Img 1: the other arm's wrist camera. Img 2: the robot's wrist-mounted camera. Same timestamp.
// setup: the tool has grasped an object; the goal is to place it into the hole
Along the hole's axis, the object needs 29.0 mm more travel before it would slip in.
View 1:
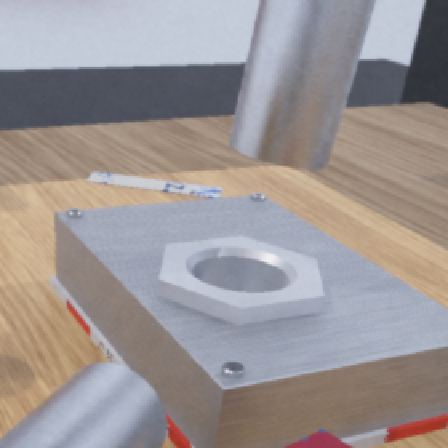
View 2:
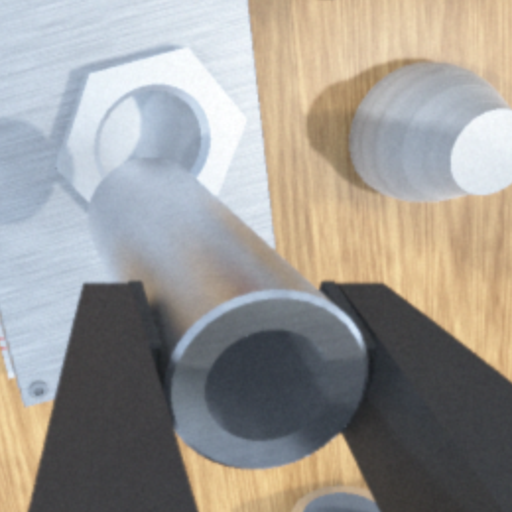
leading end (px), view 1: (278, 153)
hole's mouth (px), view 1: (241, 268)
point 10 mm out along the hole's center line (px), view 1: (246, 234)
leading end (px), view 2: (146, 215)
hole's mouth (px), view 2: (152, 145)
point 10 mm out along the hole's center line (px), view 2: (164, 152)
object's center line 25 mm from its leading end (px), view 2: (170, 249)
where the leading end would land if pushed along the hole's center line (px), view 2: (114, 186)
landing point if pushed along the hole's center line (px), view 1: (262, 253)
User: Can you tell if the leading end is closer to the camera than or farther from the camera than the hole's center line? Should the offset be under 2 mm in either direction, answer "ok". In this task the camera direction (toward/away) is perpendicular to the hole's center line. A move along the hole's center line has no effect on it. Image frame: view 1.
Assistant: farther
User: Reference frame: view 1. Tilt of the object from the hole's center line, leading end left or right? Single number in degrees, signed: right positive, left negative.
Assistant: -6
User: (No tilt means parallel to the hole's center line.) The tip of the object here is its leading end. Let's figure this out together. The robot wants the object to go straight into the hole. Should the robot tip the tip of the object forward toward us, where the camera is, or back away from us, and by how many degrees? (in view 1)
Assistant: Back away from us, 2 degrees.
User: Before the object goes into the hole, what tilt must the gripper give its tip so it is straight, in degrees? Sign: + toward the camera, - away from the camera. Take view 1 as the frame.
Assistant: -2°
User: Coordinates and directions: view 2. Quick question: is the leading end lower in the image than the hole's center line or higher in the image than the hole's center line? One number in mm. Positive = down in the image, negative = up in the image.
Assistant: 11
